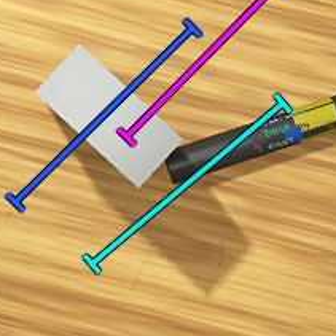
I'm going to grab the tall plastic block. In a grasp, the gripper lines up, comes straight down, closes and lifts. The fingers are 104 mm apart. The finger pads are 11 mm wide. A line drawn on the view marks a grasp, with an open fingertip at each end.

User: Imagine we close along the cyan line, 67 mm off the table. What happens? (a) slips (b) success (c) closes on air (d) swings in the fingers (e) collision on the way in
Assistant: c
